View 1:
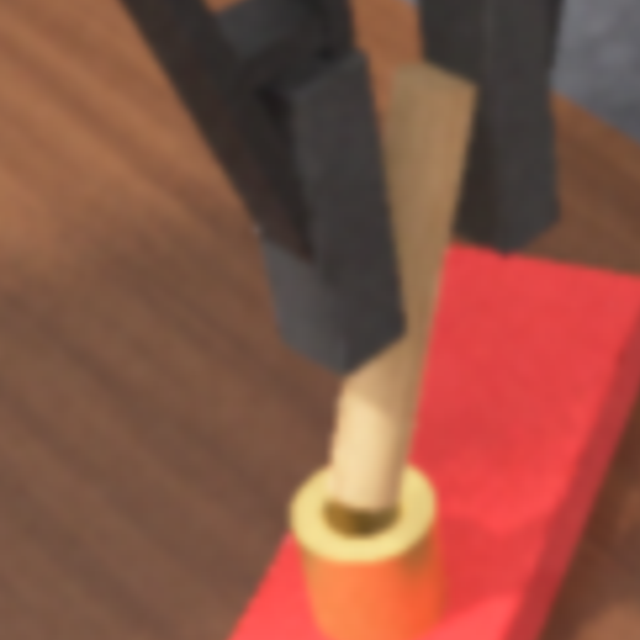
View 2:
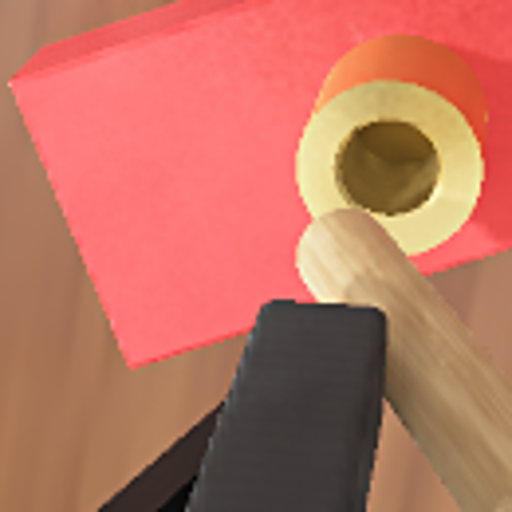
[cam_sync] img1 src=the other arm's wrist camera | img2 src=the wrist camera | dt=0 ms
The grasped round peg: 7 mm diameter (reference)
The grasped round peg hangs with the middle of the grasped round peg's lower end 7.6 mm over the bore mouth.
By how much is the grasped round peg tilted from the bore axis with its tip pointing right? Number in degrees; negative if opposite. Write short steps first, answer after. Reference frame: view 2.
Tip at (342, 252)
30 mm back along its center line: (477, 430)
If it were straight, that would be at (292, 430)
The difference has a component of 179.6 px right
At about 16.6 px/mm, that's 179.6 / 16.6 = 10.8 mm
Its rear end leans asin(10.8 / 30) = 21° that way, so its tip points left
Answer: -21
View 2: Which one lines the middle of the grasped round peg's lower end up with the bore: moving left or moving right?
Right
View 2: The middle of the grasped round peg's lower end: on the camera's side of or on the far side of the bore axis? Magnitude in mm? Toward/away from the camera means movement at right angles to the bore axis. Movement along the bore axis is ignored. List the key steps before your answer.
View 2: tip at (342, 252), bore at (389, 169)
View 1: tip at (365, 489), bore at (363, 508)
Let g be the gap along the axis, d the offset away from view 2's camera, and s the offset to the right in view 2
s ≈ -1.8 mm
In view 2 it looks 6.7 mm out along the axis: 0.32 g + 0.95 d + 0.02 s = 6.7
In view 1 it looks 1.8 mm out along the axis: 0.69 g - 0.64 d + 0.33 s = 1.8
Solving: g = 7.7 mm, d = 4.5 mm
Answer: 4.5 mm to the far side
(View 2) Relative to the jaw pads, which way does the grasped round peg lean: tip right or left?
Left
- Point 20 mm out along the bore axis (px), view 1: (337, 363)
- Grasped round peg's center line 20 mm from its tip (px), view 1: (397, 305)
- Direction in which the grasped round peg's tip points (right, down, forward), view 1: [-0.24, 0.85, 0.47]
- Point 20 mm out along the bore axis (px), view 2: (366, 262)
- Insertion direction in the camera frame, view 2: [0.00, -0.25, 0.97]
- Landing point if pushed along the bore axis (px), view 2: (352, 217)
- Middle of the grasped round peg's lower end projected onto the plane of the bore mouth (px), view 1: (374, 542)
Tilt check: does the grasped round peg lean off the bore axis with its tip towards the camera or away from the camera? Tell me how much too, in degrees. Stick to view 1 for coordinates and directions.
13° towards
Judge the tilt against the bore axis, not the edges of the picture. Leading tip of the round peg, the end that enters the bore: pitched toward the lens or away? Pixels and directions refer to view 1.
Toward the lens
